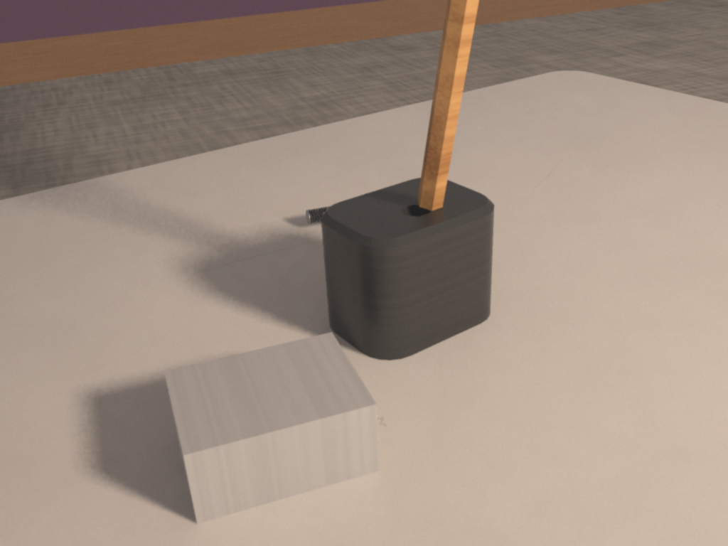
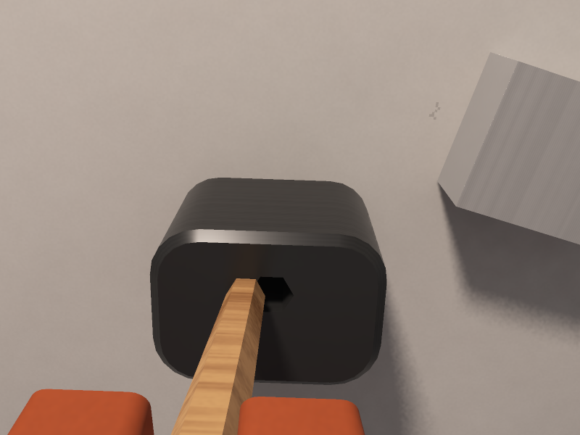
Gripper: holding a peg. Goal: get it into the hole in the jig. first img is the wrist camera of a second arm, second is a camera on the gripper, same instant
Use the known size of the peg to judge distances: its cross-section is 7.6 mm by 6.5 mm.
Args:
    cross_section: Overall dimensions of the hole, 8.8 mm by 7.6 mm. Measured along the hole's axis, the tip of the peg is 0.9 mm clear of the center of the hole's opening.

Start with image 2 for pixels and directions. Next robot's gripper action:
Tilt the peg's back end 13 degrees away from the viewer, pivoting on its tip. Move the peg 4.9 mm to the right. Then slide it straight in.
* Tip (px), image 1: (429, 203)
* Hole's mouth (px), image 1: (416, 210)
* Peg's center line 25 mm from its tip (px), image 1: (442, 123)
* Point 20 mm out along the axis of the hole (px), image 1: (414, 141)
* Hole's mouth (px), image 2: (271, 294)
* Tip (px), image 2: (245, 295)
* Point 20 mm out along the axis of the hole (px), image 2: (266, 350)
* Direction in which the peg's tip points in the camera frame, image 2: [-0.01, -0.12, 0.99]
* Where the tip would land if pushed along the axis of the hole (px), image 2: (245, 293)
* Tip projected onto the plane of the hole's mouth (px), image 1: (429, 206)
